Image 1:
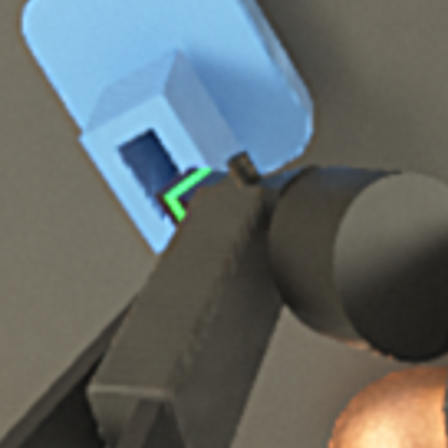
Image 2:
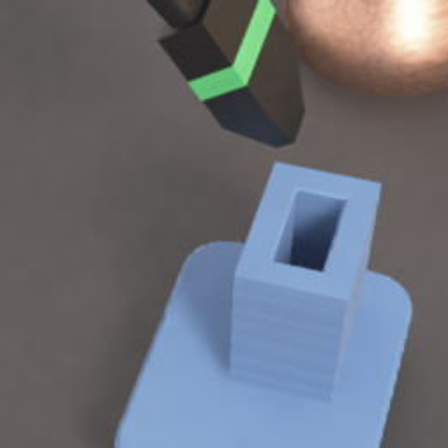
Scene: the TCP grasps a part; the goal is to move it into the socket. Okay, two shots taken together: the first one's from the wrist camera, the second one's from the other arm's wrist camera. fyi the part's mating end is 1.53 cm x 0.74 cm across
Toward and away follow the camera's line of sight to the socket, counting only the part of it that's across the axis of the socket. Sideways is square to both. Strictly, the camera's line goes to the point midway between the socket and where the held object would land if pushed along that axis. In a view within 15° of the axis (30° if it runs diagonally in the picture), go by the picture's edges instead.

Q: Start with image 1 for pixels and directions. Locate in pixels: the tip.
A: [176, 215]
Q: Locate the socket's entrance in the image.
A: [158, 175]
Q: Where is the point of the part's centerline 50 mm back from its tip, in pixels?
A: [322, 249]
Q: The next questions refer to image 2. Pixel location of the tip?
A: [291, 130]
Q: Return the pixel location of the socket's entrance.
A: [309, 228]
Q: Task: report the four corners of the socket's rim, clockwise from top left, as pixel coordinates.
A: [297, 188], [345, 198], [323, 270], [272, 259]
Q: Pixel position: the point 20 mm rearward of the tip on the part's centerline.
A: [215, 22]
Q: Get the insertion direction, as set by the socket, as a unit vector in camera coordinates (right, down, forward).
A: [0.00, 0.57, 0.82]
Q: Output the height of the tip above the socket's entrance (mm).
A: 16.4 mm
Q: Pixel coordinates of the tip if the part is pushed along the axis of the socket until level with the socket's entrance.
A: [283, 211]
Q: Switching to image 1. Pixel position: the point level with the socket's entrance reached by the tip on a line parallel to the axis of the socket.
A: [187, 173]
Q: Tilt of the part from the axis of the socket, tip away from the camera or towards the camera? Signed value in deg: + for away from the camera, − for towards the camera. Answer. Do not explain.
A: 28
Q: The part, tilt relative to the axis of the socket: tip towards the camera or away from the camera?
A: away
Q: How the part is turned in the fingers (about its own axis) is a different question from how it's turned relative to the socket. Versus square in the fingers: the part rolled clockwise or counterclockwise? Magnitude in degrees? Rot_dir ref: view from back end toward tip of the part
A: counterclockwise, 32°
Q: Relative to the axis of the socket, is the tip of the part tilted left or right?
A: left
